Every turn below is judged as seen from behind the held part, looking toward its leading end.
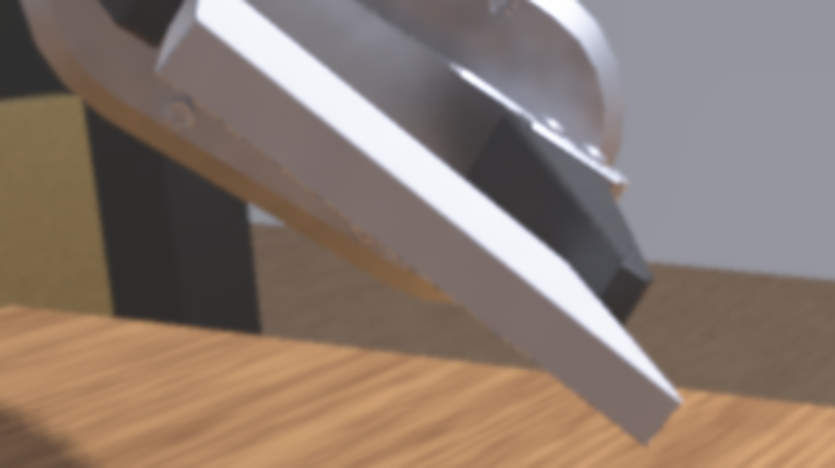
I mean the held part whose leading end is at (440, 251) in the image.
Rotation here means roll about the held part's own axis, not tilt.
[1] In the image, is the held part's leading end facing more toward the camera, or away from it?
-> toward
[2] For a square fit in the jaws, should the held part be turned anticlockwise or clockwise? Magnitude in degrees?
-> 7° clockwise
